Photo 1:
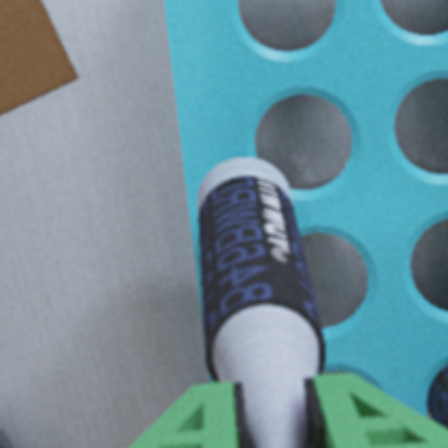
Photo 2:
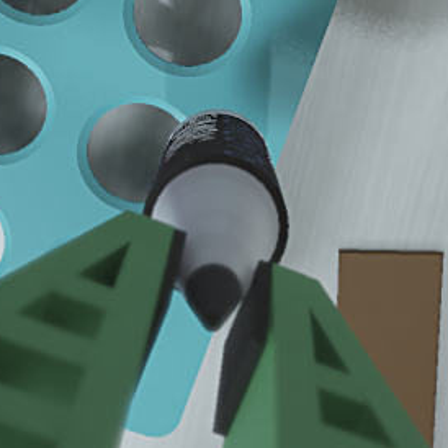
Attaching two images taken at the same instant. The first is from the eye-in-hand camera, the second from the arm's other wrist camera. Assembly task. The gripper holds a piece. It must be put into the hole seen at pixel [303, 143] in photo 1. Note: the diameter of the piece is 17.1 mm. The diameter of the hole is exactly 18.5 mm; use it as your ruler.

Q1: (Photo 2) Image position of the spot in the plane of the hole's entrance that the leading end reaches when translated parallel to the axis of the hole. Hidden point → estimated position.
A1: (220, 140)
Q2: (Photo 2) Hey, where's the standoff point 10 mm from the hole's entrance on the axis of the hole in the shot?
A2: (130, 175)
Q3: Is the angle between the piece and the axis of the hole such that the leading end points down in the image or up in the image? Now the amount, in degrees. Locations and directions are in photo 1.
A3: up, 12°
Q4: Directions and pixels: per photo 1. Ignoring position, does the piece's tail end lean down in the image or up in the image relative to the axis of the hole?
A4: down
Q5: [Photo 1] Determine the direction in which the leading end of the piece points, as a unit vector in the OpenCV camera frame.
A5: [0.00, -0.22, 0.97]
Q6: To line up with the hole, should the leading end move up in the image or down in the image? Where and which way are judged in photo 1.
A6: up
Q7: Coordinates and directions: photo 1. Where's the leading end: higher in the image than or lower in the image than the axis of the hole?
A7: lower
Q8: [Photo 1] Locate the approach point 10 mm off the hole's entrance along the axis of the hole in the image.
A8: (308, 152)
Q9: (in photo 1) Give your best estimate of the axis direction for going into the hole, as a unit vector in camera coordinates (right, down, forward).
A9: [0.03, -0.02, 1.00]
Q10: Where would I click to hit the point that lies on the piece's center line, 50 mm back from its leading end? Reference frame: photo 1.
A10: (263, 341)
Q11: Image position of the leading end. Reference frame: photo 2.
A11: (216, 159)
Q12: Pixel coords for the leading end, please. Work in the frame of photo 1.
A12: (243, 199)
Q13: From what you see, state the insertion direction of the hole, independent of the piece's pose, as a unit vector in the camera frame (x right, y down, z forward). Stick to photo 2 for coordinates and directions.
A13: [0.01, -0.22, 0.97]
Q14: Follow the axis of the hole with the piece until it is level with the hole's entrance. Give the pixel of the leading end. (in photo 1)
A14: (241, 189)
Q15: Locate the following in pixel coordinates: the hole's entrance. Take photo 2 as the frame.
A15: (138, 155)
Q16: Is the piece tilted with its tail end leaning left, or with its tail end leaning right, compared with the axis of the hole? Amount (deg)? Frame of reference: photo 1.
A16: right, 1°
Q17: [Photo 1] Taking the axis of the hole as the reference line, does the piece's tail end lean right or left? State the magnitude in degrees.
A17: right, 1°
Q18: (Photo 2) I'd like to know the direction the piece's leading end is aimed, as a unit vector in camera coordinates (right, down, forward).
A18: [-0.06, -0.03, 1.00]
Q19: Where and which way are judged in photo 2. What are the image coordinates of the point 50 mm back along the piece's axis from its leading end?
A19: (215, 221)
